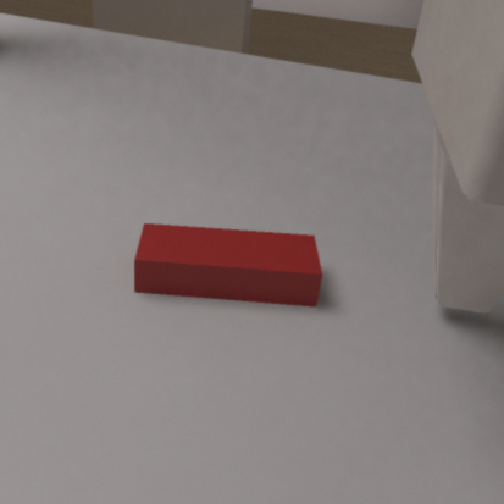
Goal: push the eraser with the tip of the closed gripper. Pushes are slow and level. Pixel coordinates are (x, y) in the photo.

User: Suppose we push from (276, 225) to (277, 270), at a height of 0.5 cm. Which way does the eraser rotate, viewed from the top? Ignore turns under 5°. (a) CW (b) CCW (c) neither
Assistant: a

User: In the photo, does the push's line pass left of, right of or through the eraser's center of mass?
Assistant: Right of it

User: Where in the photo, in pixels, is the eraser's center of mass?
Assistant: (226, 263)
